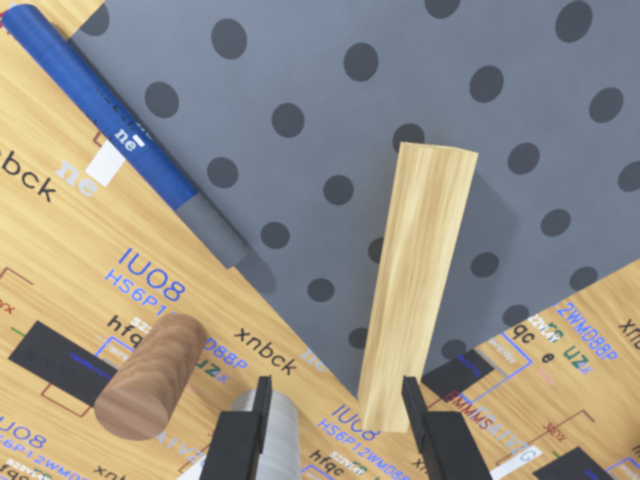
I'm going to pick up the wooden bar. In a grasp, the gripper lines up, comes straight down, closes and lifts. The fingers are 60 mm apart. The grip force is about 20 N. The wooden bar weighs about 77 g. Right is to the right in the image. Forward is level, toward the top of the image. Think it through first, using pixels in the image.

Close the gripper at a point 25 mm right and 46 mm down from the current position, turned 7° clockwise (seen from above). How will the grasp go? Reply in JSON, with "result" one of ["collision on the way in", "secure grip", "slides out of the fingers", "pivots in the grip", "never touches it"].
Open fingertips: (324, 318) and (424, 329)
Their height above the table: 11 mm
Way in: clear.
The fingers overlap it by 16 mm from their tips.
Width at the pads: 28 mm
Once gripped, the pads press on it head-on.
Weight: about 77 g
Center of mass: (404, 301), 19 mm horizontally from the middle of where it's gripped
The pads can hold that.
Answer: {"result": "secure grip"}
